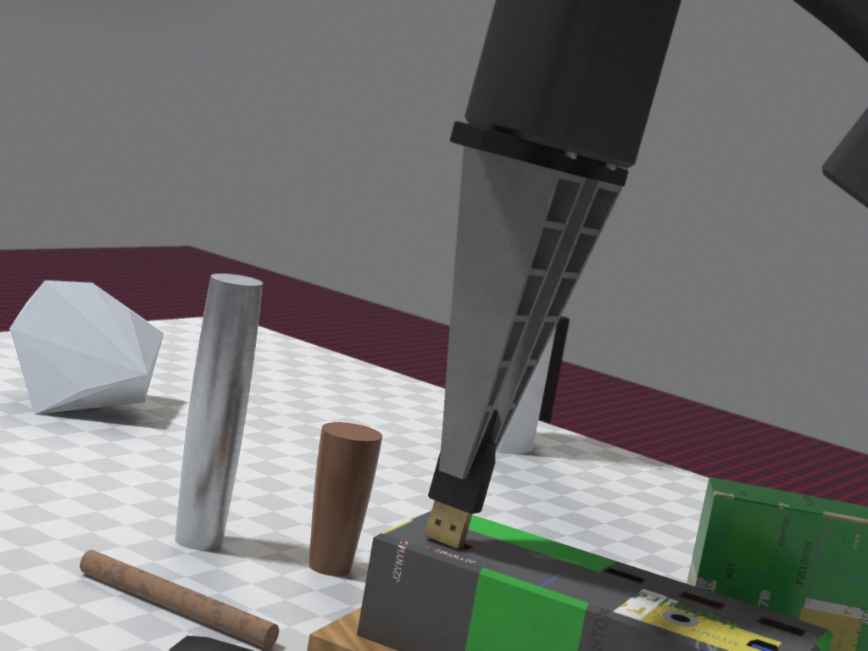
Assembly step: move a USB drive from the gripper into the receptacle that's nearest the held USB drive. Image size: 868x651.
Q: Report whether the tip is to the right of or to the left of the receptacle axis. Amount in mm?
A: left, 2.9 mm
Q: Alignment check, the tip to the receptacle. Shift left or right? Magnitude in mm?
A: right, 2.9 mm
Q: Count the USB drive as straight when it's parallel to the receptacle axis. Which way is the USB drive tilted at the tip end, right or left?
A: Left
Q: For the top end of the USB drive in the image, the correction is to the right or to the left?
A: left
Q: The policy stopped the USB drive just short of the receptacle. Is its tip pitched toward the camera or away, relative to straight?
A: Its tip is pitched toward the camera.
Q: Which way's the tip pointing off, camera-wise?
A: Toward the camera.
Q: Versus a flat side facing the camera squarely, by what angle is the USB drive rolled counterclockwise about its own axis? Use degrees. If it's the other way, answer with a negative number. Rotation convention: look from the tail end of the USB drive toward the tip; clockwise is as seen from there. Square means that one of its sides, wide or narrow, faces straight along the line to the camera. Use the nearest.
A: -22.7
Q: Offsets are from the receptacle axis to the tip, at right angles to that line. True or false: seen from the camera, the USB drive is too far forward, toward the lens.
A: True
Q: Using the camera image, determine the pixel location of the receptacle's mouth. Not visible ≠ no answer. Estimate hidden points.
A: [453, 542]
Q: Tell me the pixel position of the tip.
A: [443, 542]
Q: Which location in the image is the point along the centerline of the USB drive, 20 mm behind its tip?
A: [461, 480]
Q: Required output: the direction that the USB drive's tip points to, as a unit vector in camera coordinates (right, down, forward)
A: [-0.27, 0.96, 0.08]
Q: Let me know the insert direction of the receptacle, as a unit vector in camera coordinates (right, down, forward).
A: [-0.17, 0.97, 0.19]
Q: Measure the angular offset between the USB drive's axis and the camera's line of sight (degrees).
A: 77.6°
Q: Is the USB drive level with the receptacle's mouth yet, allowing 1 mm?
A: yes
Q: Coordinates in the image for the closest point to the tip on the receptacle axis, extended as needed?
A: [453, 540]
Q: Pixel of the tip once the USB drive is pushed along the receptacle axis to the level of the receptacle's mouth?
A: [443, 544]
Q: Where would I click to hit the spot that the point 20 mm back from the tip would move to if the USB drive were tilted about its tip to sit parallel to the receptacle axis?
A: [454, 480]
